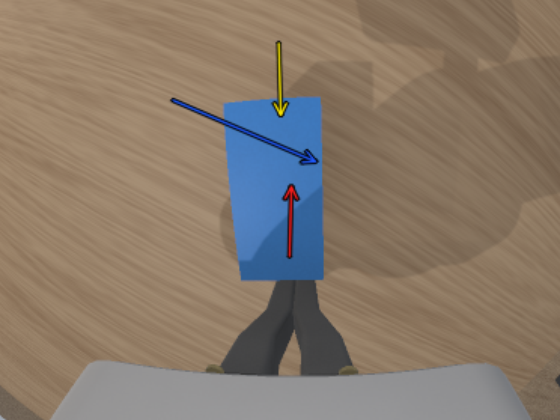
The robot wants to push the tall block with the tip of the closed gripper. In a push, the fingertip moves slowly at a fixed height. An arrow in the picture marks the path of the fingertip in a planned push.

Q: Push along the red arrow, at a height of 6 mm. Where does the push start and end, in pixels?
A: From (289, 256) to (291, 186)

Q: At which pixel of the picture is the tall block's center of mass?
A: (287, 173)

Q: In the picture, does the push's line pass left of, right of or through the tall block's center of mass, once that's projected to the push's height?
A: Through it

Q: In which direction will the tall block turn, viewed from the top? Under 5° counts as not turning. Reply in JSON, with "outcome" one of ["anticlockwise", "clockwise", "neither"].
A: {"outcome": "neither"}
